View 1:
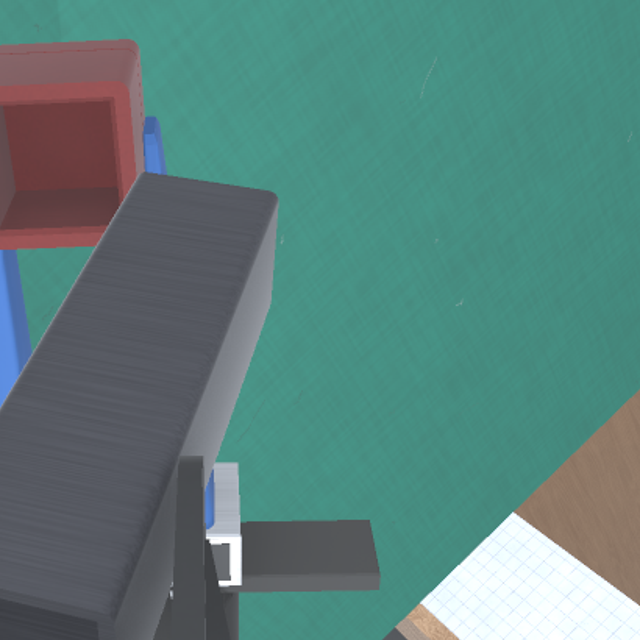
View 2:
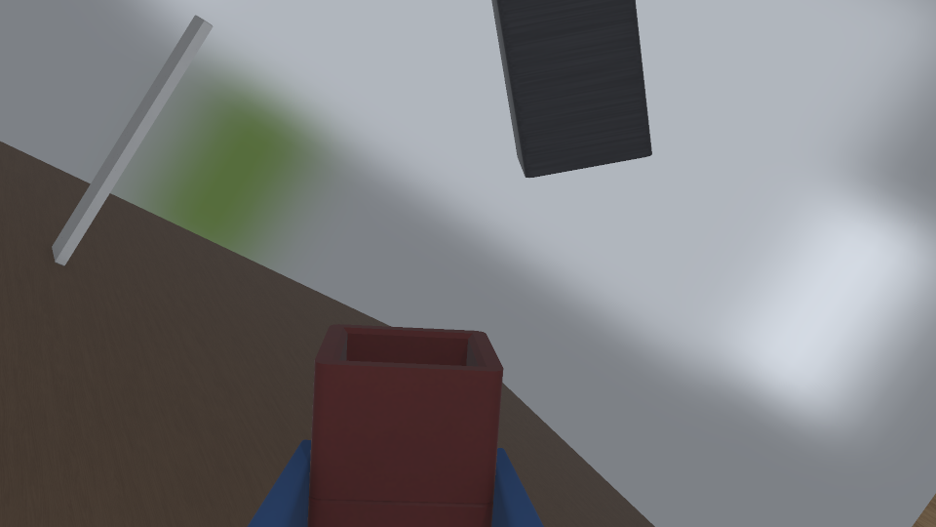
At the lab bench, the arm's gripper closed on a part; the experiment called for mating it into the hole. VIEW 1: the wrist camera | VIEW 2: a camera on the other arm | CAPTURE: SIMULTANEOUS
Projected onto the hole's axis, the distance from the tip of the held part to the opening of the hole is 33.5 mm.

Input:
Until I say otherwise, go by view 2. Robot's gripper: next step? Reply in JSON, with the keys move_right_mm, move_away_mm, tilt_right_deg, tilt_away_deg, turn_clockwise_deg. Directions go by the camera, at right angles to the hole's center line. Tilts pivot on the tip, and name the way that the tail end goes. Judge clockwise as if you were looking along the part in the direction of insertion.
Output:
{"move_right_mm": -26.3, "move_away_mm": -3.4, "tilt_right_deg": 14, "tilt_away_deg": 12, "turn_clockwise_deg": -5}

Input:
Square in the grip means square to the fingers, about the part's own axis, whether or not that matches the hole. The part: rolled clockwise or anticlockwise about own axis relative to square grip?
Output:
Clockwise
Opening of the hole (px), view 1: [51, 169]
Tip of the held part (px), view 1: [205, 242]
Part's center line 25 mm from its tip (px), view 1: [154, 353]
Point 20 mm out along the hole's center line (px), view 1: [34, 214]
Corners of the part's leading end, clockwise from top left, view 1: [136, 170], [279, 192], [270, 310], [140, 287]
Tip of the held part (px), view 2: [580, 155]
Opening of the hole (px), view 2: [409, 345]
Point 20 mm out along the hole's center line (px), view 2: [416, 227]
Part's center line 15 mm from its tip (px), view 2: [567, 64]
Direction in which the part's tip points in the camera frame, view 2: [0.18, 0.93, 0.31]
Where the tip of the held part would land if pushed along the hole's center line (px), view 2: [563, 352]
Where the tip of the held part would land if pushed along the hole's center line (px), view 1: [206, 162]
